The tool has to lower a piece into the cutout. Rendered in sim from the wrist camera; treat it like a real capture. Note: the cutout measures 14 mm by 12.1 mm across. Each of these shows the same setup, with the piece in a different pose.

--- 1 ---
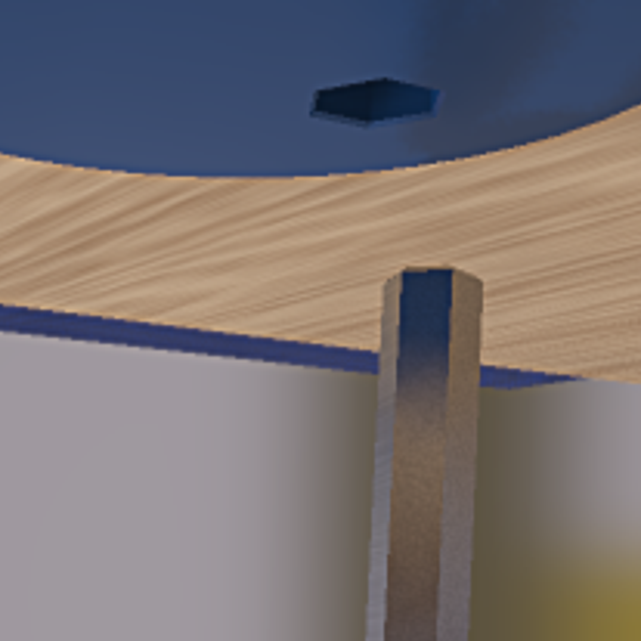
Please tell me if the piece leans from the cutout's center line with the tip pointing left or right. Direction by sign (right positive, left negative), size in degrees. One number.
2

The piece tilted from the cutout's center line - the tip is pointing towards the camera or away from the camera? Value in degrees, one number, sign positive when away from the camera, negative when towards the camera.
5

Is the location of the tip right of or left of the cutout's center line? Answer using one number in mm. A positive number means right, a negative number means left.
6.4
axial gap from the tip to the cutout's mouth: 11.9 mm

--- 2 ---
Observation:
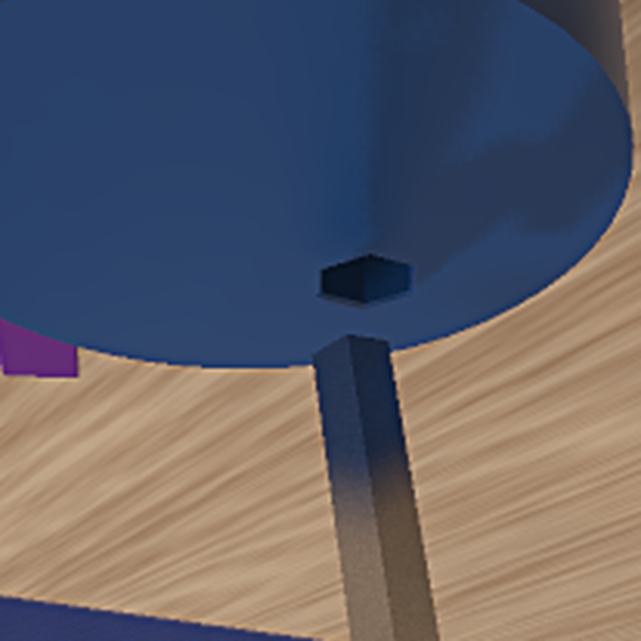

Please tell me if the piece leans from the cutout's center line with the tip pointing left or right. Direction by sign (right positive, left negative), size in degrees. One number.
-6

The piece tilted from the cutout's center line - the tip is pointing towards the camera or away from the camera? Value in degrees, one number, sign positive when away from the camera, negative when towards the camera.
12

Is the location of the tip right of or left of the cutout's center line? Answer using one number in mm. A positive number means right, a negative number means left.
-2.4
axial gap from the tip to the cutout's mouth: 9.1 mm

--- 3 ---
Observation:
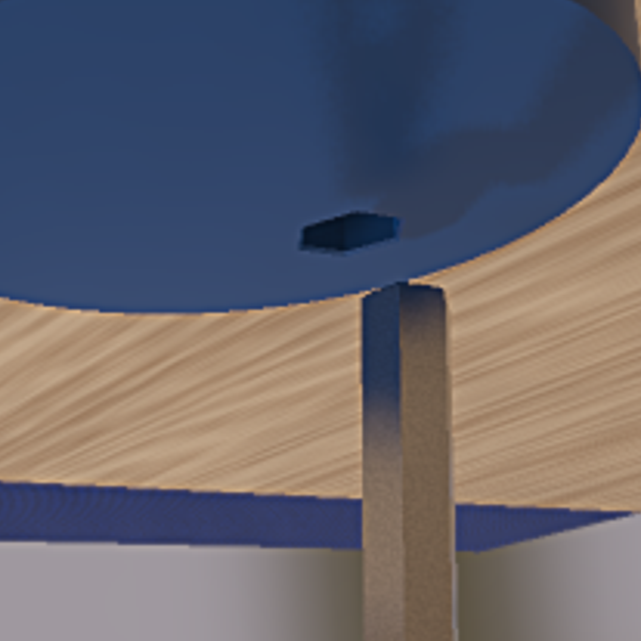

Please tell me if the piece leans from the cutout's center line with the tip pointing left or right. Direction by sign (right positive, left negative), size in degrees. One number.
4

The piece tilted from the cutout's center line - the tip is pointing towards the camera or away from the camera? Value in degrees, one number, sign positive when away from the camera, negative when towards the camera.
6

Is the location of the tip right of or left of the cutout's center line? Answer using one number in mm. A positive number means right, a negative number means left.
6.0
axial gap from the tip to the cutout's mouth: 9.2 mm

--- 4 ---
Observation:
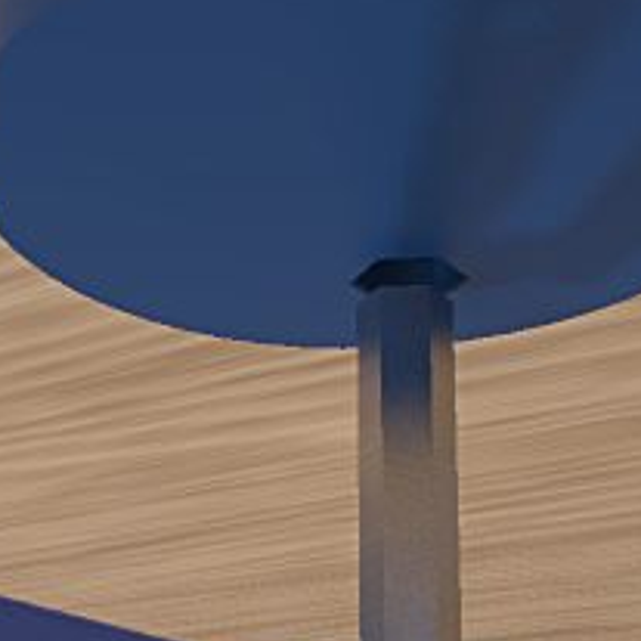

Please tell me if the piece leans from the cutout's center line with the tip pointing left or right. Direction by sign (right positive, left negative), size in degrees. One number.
0

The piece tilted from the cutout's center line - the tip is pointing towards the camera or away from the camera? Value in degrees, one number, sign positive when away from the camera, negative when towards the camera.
0

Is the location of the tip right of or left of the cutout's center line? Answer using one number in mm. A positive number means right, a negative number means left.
-0.6
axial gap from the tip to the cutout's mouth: 2.4 mm

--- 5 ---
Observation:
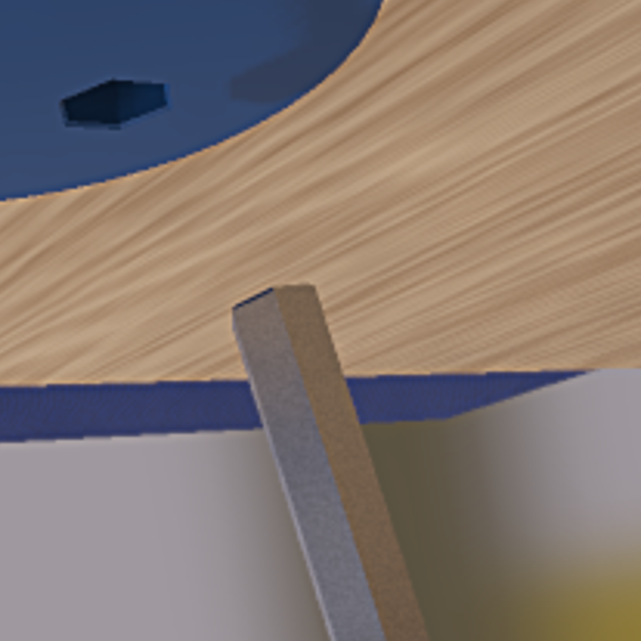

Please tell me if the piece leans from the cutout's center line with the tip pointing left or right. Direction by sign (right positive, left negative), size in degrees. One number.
-8

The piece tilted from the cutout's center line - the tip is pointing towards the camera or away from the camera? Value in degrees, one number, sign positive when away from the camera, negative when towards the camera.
4

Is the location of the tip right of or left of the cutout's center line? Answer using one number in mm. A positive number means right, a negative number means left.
14.5
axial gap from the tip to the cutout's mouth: 24.7 mm

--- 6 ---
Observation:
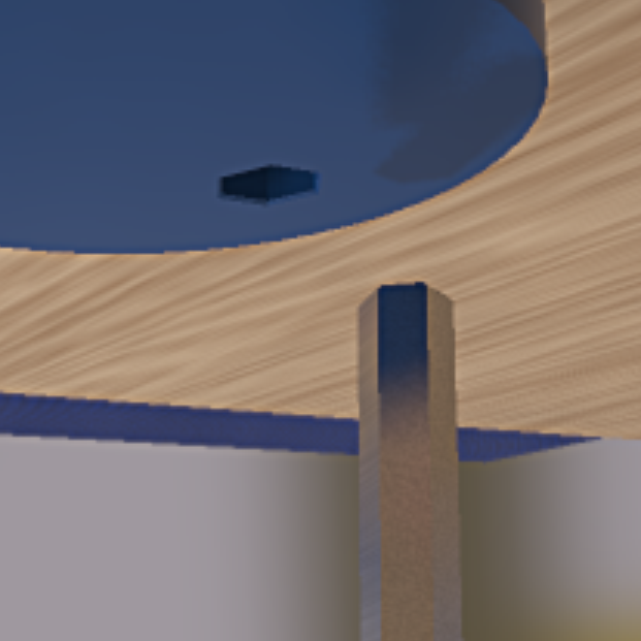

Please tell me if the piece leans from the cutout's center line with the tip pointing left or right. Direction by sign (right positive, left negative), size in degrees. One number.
2

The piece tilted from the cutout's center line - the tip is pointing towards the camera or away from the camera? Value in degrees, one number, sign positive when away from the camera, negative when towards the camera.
10

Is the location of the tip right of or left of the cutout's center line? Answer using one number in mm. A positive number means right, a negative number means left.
16.4
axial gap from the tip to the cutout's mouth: 15.7 mm

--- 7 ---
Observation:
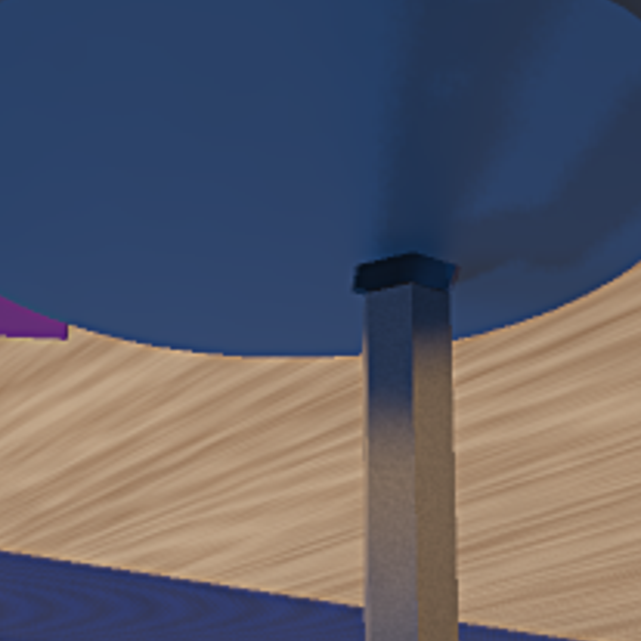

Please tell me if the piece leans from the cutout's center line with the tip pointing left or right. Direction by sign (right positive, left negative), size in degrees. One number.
0

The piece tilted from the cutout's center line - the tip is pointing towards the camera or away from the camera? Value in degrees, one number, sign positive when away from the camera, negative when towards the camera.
0

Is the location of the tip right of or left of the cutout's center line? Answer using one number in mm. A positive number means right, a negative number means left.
0.0
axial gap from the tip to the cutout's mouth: 2.7 mm

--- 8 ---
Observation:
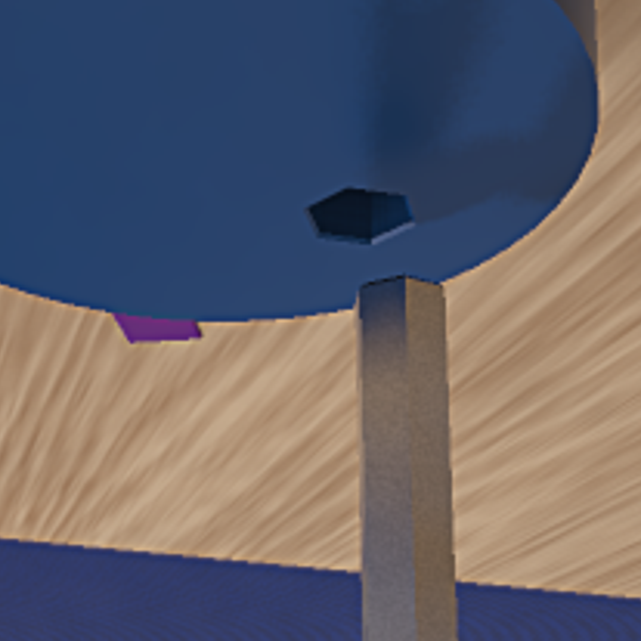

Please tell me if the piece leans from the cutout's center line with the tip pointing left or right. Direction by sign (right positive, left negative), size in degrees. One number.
-1

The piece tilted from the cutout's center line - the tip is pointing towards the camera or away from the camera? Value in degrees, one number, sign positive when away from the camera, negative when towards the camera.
-4

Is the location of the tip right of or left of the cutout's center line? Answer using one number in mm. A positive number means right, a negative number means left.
4.7
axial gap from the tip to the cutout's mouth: 10.7 mm
